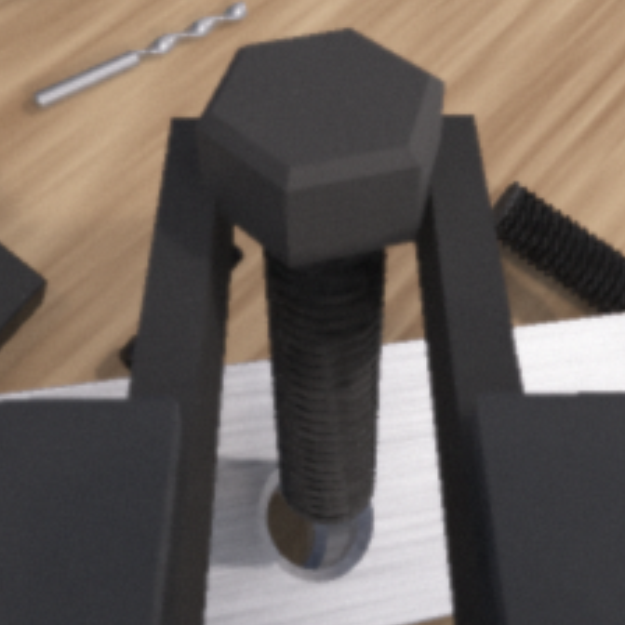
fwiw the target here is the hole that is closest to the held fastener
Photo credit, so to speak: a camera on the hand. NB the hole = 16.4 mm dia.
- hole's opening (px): (316,515)
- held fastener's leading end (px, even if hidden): (327,481)
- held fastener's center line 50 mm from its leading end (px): (325,277)
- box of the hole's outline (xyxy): [269, 465, 362, 568]
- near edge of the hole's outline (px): (273,536)
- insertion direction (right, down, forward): [-0.30, 0.44, 0.84]
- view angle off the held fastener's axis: 30 deg
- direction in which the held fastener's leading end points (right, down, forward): [0.01, 0.76, 0.65]
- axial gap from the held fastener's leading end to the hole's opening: 9.6 mm
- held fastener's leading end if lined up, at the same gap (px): (334,508)
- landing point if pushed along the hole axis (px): (310,489)
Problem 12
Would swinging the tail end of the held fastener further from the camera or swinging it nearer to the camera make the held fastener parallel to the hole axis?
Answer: further
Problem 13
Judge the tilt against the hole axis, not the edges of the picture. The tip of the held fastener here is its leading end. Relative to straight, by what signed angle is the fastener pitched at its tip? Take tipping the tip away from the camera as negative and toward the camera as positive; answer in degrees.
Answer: -7°
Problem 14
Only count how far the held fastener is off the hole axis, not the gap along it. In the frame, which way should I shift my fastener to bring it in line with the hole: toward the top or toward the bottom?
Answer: bottom
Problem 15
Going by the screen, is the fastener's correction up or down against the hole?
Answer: The correction is down on the screen.
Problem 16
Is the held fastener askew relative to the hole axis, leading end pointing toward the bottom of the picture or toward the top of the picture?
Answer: down
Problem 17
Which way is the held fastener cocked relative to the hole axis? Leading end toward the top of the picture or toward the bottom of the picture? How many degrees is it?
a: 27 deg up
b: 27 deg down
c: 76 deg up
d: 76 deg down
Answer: b
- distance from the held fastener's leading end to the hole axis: 4.3 mm
